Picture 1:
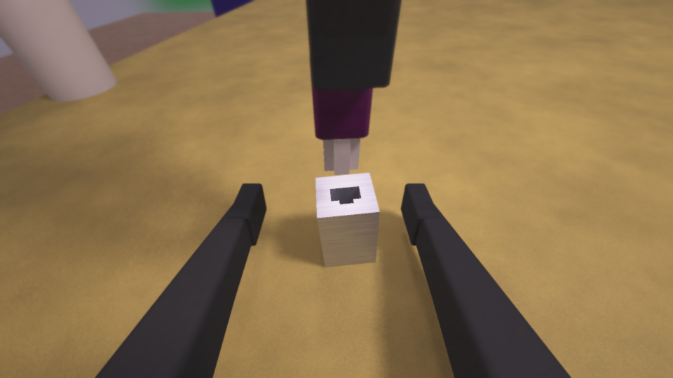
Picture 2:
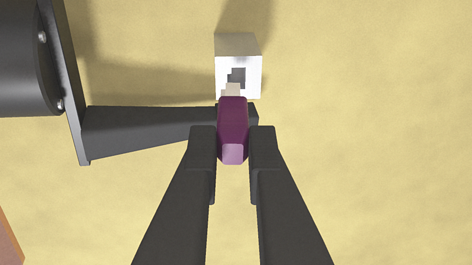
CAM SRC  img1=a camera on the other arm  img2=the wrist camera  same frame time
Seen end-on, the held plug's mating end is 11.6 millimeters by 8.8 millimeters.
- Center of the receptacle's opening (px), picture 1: (345, 193)
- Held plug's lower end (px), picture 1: (340, 164)
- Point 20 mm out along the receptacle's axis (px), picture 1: (343, 154)
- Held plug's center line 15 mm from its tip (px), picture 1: (340, 128)
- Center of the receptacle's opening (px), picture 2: (238, 78)
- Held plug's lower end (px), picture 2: (232, 93)
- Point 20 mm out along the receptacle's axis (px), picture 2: (241, 97)
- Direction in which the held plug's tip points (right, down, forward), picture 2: [-0.01, -0.60, 0.80]
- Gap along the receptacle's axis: 0.019 m
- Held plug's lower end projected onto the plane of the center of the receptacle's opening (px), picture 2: (230, 76)
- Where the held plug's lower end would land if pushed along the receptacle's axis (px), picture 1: (342, 201)

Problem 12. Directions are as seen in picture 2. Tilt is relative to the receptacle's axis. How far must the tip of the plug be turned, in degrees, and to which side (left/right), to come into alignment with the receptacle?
4 degrees, left

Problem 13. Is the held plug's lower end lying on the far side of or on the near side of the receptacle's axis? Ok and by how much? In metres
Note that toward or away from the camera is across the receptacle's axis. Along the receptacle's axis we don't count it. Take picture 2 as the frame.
0.002 m to the near side

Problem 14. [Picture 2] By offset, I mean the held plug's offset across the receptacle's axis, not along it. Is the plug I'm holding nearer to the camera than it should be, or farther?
It's nearer than it should be.

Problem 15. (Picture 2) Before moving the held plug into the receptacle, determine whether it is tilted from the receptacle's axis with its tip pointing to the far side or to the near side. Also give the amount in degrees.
2° to the near side

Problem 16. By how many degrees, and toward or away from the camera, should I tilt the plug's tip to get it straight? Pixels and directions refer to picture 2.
2 degrees, away from the camera.

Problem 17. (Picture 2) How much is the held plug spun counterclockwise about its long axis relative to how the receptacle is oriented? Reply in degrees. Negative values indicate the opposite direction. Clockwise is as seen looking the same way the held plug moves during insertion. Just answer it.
-1
